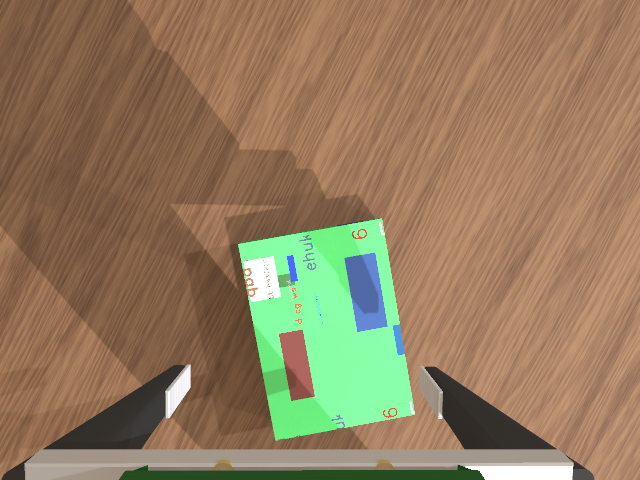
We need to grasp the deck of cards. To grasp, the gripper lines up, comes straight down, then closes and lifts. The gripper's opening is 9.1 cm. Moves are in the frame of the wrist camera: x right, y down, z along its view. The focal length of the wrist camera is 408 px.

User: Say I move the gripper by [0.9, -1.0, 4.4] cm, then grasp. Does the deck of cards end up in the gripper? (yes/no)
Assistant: yes

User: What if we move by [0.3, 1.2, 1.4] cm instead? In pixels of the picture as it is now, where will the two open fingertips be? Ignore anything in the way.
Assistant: [207, 393] and [416, 394]

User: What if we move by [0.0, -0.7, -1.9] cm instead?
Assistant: [173, 373] and [431, 375]

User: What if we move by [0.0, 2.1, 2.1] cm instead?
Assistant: [205, 407] and [407, 408]

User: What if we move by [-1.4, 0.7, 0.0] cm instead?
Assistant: [154, 394] and [383, 395]

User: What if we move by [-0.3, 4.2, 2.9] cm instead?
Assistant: [203, 444] and [396, 445]

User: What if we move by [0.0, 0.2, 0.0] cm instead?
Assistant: [190, 381] and [419, 382]

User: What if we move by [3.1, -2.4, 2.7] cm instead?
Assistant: [276, 305] and [470, 307]
